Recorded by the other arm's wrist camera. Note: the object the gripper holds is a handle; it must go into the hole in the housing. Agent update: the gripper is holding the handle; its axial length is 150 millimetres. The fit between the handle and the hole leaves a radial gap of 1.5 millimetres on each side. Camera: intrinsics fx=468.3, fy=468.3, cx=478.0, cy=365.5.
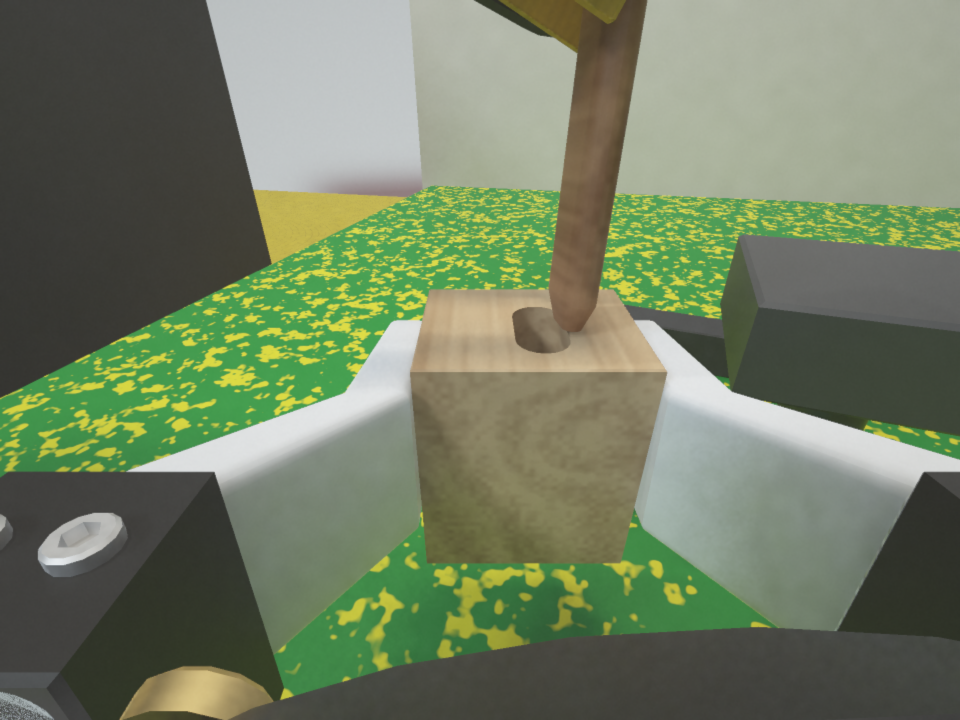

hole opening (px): (539, 327)
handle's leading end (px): (567, 323)
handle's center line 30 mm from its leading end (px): (601, 85)
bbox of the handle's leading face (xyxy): [553, 316, 581, 332]
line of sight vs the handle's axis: 73°
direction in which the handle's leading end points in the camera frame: [-0.06, 0.92, 0.40]
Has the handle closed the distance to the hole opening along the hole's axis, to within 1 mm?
yes
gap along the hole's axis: 0.6 mm
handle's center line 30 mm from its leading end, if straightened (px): (593, 82)
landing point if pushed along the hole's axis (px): (566, 327)
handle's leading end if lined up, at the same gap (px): (540, 324)
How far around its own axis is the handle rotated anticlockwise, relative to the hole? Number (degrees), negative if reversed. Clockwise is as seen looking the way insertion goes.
5
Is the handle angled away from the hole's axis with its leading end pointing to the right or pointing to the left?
left
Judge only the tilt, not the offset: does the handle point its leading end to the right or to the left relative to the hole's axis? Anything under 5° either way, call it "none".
none
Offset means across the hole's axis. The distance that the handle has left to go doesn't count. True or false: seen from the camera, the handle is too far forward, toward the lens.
False
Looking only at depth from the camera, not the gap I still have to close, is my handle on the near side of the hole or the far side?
It's on the far side.
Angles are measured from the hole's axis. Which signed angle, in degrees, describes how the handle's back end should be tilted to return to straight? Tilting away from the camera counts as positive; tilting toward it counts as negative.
-8°
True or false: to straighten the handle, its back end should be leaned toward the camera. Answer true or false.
true
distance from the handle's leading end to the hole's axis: 4.0 mm
